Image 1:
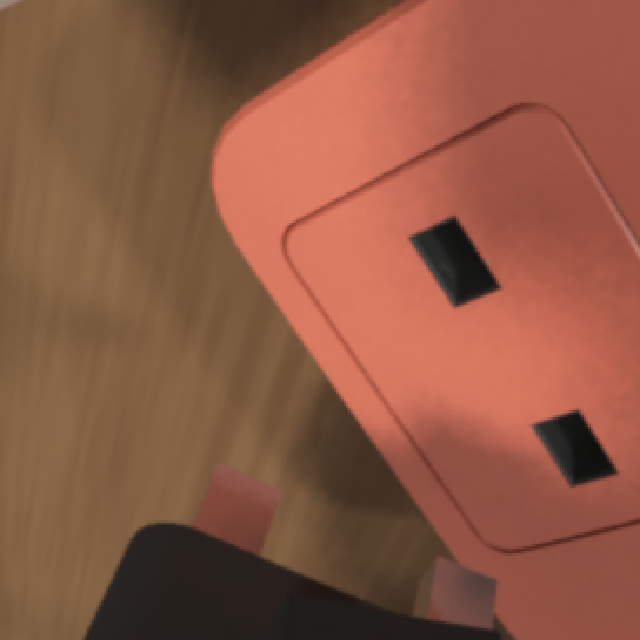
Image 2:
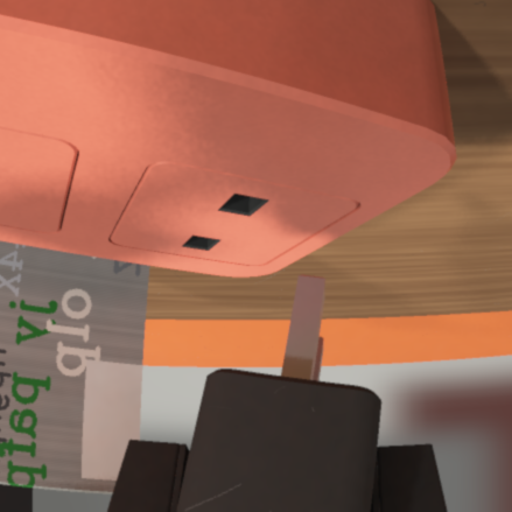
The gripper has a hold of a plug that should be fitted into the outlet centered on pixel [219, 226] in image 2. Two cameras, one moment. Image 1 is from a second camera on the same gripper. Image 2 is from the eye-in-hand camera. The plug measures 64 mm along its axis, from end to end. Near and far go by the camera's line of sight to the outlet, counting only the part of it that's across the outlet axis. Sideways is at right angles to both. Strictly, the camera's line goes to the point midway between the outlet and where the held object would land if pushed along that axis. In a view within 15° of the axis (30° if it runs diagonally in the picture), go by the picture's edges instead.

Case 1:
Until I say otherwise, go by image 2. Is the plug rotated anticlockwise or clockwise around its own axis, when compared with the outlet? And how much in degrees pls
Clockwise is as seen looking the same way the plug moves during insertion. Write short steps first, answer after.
Across its tip, its midline runs from (301,314) to (324,317)
Matched to the outlet, that would run from (302,311) to (323,319)
So it's rolled about 30° anticlockwise
So: 30° anticlockwise
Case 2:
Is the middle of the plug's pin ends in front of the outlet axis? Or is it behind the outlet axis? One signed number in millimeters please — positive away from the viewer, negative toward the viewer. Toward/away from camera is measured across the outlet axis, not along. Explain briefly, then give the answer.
Image 2: tip at (312,315), outlet at (219,226)
Image 1: tip at (353,533), outlet at (516,359)
Let g be the gap along the axis, d the offset away from image 2's camera, and s the offset to the right in image 2
s ≈ 16.4 mm
In image 2 it looks 14.3 mm out along the axis: 0.94 g + 0.33 d - 0.03 s = 14.3
In image 1 it looks -3.7 mm across the axis (right is positive): -0.99 d - 0.13 s = -3.7
Solving: g = 15.2 mm, d = 1.6 mm
So: 1.6
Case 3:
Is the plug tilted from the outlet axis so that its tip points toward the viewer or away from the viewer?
away
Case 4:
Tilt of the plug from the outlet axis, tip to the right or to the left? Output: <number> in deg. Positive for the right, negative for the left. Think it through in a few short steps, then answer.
Tip at (312,315)
30 mm back along its center line: (285,490)
If it were straight, that would be at (313,492)
The difference has a component of 31.3 px to the left
At about 6.42 px/mm, that's 31.3 / 6.42 = 4.9 mm
Its tail end leans asin(4.9 / 30) = 9° that way, so its tip points to the right
So: 9
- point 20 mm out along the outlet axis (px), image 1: (430,491)
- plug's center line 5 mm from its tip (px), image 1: (343,571)
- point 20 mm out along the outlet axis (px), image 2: (214,340)
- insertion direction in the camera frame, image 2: [0.00, -0.93, 0.37]
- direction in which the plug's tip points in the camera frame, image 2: [0.14, -0.79, 0.60]
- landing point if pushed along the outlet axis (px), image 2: (312,232)
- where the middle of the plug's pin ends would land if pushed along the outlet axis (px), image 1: (420,440)
